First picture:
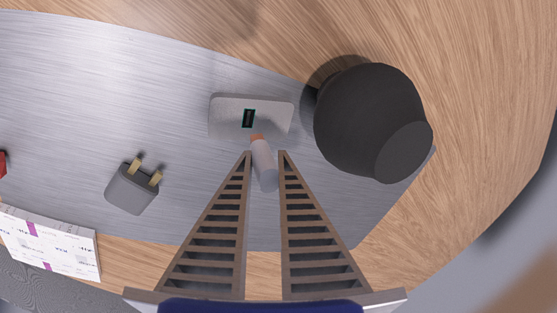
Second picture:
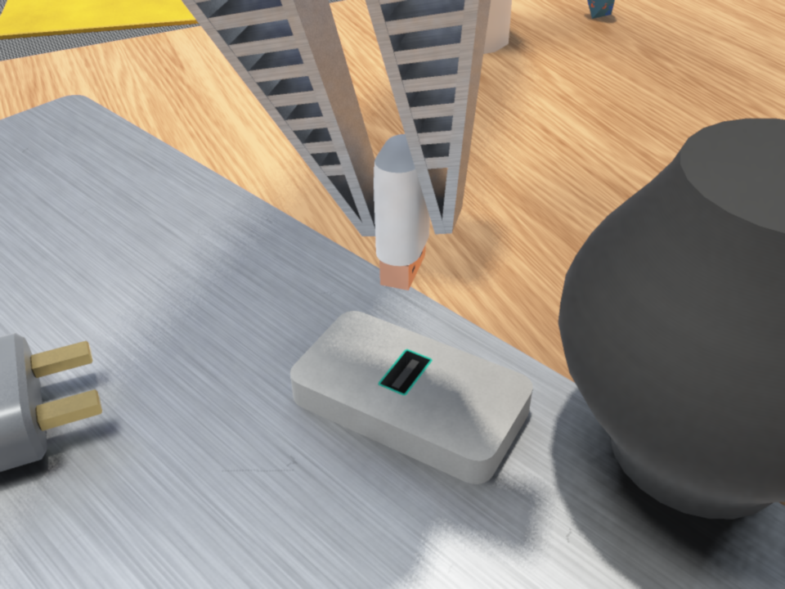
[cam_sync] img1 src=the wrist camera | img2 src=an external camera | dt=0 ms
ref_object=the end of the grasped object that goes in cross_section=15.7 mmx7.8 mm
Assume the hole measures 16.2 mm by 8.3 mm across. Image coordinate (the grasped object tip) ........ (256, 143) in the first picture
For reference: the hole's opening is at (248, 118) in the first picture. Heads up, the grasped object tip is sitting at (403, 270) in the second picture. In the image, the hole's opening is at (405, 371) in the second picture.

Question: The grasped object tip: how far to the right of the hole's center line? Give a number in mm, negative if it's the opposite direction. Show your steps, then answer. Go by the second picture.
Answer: Tip at (403, 270), hole at (405, 371)
Gap along the axis ≈ 37.4 mm
Pushed straight in, it lands at (402, 368)
Its miss has a component of 2.9 px to the left
Scale that way ≈ 3.36 px/mm
Offset = 2.9 / 3.36 = 0.9 mm
So: -0.9
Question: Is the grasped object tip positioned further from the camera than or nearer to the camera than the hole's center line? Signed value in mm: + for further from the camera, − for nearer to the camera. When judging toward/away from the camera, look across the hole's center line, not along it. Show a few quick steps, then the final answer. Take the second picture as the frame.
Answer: The second picture: tip at (403, 270), hole at (405, 371)
The first picture: tip at (256, 143), hole at (248, 118)
Let g be the gap along the axis, d the offset away from the second picture's camera, and s the offset to the right in the second picture
s ≈ -0.9 mm
In the second picture it looks 27.1 mm out along the axis: 0.7 g + 0.72 d = 27.1
In the first picture it looks 17.1 mm out along the axis: 0.49 g - 0.87 d - 0.03 s = 17.1
Solving: g = 37.3 mm, d = 1.4 mm
So: 1.4
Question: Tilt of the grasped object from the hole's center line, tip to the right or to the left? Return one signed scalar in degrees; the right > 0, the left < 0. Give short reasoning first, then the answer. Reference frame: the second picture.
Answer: Tip at (403, 270)
30 mm back along its center line: (402, 174)
If it were straight, that would be at (403, 173)
The difference has a component of 1.2 px to the left
At about 4.1 px/mm, that's 1.2 / 4.1 = 0.3 mm
Its rear end leans asin(0.3 / 30) = 1° that way, so its tip points to the right
So: 1
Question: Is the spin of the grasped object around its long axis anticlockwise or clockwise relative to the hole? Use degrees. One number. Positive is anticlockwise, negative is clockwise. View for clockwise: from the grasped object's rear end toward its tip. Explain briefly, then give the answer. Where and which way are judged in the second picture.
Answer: Across its tip, its midline runs from (389, 267) to (417, 272)
Matched to the hole, that would run from (390, 265) to (416, 274)
So it's rolled about 12° anticlockwise
So: 12
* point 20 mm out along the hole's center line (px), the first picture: (253, 131)
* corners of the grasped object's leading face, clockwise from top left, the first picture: (249, 134), (261, 132), (262, 152), (251, 154)
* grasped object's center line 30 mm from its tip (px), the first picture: (267, 174)
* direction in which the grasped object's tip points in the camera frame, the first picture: [-0.27, -0.60, 0.75]
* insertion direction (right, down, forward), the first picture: [-0.27, -0.58, 0.76]
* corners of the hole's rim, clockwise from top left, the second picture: (406, 350), (430, 359), (404, 394), (379, 383)
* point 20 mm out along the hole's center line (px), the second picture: (406, 321)
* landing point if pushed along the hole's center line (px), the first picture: (246, 117)
